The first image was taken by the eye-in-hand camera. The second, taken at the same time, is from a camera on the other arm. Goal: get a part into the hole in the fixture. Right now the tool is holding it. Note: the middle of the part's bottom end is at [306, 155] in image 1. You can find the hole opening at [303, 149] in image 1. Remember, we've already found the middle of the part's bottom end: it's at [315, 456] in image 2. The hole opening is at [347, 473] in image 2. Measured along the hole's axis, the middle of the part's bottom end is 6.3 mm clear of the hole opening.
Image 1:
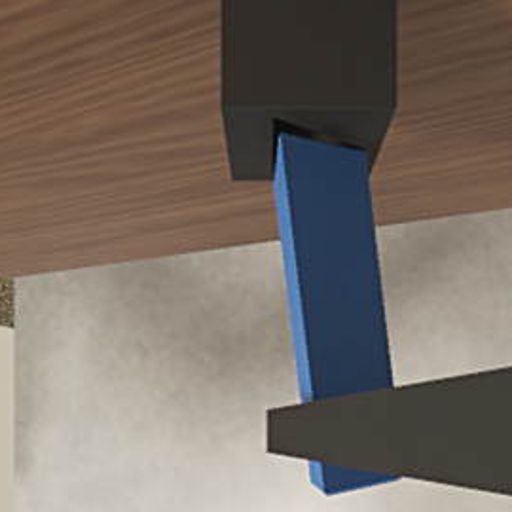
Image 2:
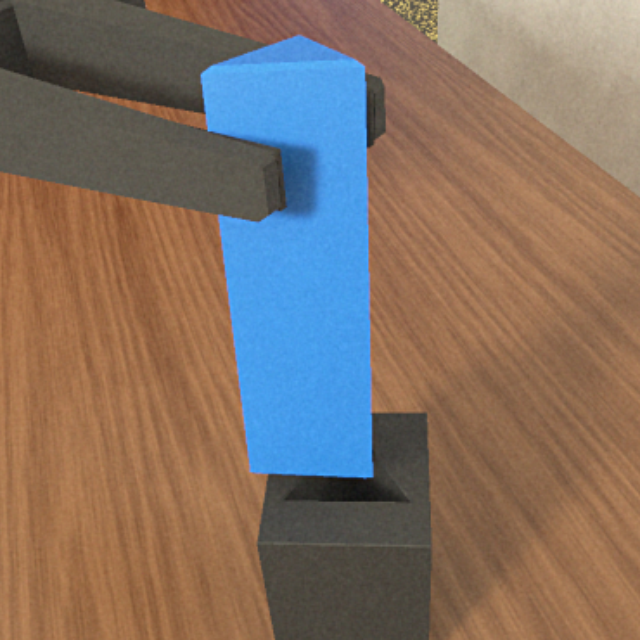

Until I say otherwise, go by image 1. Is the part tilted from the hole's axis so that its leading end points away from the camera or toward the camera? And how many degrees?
toward, 1 degree
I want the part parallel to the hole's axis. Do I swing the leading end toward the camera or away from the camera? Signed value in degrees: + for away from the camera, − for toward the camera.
1
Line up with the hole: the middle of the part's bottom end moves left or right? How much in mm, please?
left, 1 mm
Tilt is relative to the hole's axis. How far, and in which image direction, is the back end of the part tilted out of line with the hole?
7° to the right
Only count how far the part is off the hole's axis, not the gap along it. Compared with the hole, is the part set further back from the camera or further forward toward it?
Further forward
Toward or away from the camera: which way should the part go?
Away from the camera
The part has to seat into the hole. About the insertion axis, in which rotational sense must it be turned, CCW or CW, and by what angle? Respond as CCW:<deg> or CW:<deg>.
CCW:2
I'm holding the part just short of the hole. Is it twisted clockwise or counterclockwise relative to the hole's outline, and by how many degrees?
Clockwise, 2 degrees.
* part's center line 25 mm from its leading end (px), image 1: [315, 235]
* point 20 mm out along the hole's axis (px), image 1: [303, 210]
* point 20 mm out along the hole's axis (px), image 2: [343, 419]
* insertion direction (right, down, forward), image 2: [0.11, 0.74, 0.67]
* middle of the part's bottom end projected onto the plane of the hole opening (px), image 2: [317, 472]
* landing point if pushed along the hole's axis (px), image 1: [305, 135]
